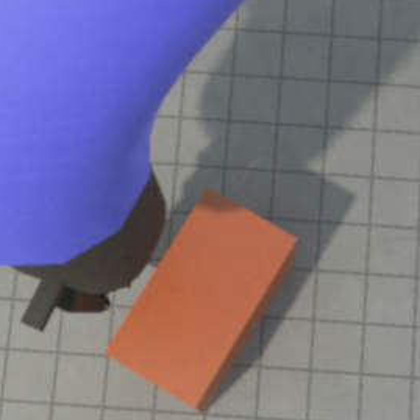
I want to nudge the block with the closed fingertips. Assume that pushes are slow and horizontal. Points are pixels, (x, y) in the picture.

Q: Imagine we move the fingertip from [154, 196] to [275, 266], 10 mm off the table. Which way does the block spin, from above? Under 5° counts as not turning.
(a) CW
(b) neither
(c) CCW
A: a
